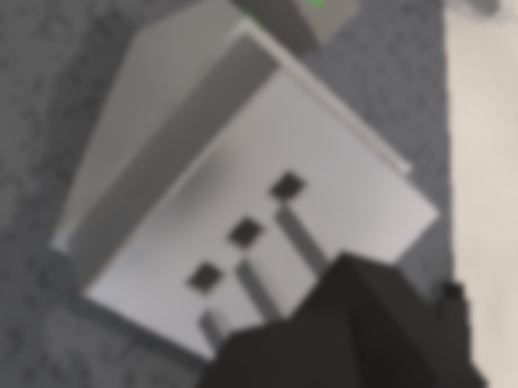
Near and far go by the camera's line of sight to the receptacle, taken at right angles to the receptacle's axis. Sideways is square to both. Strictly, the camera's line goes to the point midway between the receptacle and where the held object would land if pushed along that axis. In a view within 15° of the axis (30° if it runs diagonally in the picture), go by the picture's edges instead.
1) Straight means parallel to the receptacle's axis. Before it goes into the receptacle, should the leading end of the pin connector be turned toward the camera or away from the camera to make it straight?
away
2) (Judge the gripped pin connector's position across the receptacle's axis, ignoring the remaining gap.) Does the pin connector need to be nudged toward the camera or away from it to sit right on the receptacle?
Away from it
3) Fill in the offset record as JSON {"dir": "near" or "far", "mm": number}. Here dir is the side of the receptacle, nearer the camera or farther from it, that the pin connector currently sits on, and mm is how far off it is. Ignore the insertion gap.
{"dir": "near", "mm": 9.1}
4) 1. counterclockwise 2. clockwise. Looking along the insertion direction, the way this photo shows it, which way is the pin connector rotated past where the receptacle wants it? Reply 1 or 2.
1
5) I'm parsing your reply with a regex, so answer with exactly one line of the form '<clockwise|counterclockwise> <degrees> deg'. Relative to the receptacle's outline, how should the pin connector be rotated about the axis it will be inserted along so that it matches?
clockwise 12 deg
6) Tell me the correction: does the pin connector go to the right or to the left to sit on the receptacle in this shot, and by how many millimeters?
To the right, 2.8 millimeters
